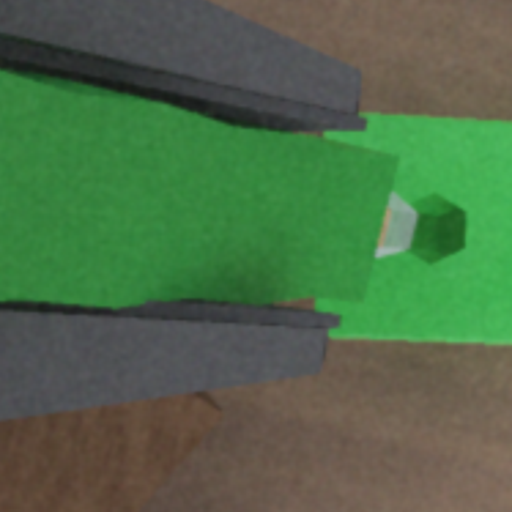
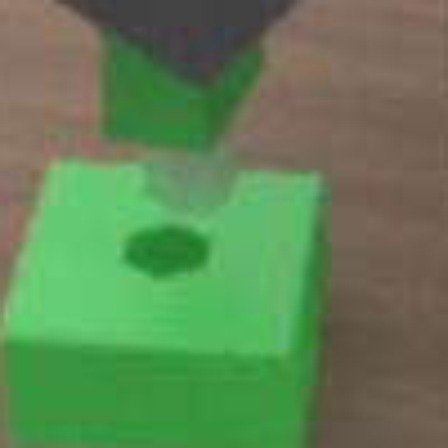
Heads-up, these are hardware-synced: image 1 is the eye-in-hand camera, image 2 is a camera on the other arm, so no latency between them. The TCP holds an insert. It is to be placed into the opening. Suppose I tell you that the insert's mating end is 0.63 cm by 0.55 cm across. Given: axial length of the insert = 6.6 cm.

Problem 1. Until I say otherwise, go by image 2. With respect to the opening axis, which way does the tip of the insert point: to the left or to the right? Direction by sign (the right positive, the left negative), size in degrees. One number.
0

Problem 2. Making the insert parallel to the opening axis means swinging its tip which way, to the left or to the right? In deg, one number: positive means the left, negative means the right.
0

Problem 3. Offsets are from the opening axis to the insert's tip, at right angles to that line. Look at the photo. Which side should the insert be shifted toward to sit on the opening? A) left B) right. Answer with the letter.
A

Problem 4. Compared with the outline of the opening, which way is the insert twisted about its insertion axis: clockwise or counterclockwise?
It's twisted clockwise.
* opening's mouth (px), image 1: [432, 228]
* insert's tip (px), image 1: [382, 223]
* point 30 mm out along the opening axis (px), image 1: [204, 185]
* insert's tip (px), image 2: [190, 192]
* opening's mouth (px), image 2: [167, 250]
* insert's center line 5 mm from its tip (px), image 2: [187, 127]
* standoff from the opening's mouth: 4.8 mm
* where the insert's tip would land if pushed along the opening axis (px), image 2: [194, 250]
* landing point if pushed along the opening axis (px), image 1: [410, 229]
